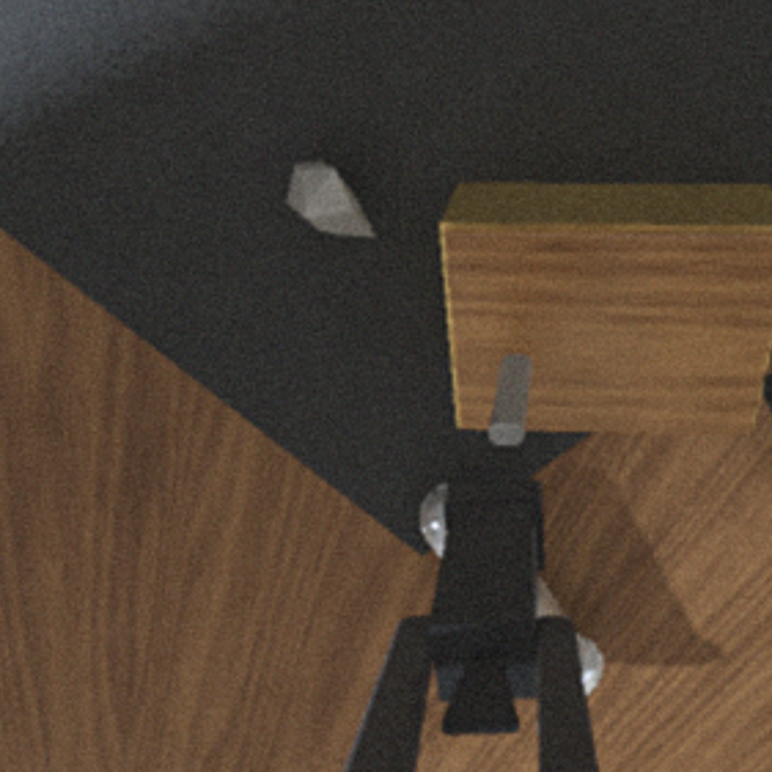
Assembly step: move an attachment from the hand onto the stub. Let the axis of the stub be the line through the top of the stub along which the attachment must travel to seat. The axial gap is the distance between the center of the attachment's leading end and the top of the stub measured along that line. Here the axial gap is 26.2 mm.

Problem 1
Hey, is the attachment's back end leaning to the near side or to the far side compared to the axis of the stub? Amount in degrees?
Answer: 10° to the near side
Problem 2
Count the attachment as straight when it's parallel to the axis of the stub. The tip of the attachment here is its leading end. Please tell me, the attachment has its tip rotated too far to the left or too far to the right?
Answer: Too far to the left.
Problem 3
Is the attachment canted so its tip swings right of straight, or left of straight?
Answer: Left
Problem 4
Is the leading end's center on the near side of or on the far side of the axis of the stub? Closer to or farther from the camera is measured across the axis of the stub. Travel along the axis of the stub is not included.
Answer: far side
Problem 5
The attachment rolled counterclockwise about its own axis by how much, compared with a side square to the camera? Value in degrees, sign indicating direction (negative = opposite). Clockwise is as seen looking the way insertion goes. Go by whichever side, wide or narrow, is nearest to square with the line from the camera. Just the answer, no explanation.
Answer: 8
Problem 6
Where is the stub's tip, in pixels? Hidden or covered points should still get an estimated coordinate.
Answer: (506, 435)
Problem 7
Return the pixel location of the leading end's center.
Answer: (497, 516)
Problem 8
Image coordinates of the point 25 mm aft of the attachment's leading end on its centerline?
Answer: (491, 581)
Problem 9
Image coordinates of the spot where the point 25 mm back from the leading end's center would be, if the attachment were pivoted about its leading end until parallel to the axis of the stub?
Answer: (485, 599)
